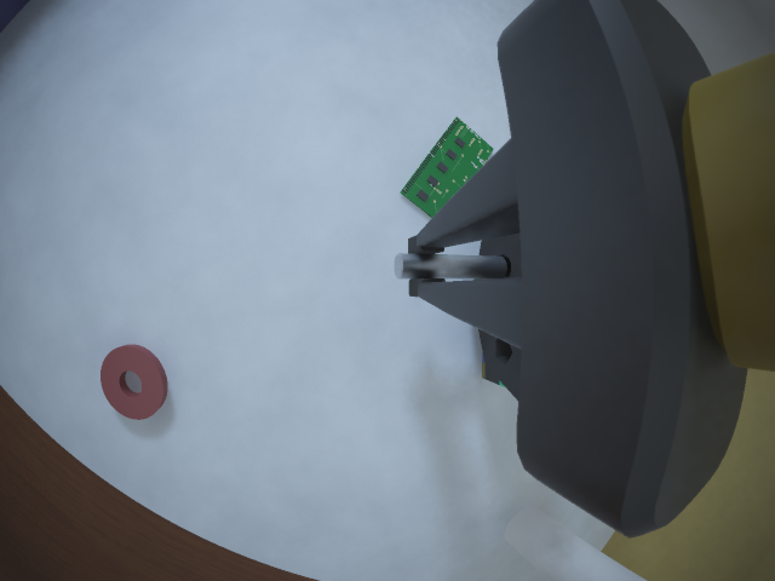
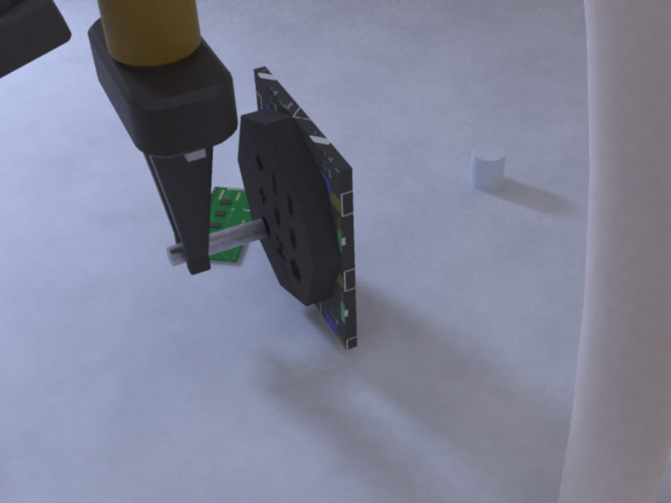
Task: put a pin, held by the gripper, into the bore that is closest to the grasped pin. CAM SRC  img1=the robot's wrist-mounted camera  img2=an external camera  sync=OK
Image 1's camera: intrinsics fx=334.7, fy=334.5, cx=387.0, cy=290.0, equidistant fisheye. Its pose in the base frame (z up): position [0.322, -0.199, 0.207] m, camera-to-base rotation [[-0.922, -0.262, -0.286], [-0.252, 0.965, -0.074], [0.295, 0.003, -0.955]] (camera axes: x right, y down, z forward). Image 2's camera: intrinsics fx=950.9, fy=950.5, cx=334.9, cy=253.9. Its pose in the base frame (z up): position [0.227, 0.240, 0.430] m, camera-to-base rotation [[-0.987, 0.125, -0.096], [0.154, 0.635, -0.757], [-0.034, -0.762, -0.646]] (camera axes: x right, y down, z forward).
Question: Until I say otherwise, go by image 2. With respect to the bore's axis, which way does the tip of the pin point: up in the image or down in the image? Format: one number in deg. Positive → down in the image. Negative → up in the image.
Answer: 0
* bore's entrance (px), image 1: [503, 267]
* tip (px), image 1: [501, 267]
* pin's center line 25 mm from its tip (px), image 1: [464, 266]
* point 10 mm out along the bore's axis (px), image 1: [489, 267]
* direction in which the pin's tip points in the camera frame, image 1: [0.96, -0.02, 0.30]
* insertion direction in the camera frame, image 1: [0.96, -0.02, 0.30]
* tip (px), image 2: [264, 227]
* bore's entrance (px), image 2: [266, 227]
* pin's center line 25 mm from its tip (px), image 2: [227, 239]
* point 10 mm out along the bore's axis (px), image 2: [251, 231]
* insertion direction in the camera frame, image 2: [0.90, -0.30, 0.30]
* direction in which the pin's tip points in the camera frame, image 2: [0.91, -0.30, 0.30]
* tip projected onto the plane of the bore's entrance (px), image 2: [266, 227]
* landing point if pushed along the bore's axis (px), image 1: [503, 267]
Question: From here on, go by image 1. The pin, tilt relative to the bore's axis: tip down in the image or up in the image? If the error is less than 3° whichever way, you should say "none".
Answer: none
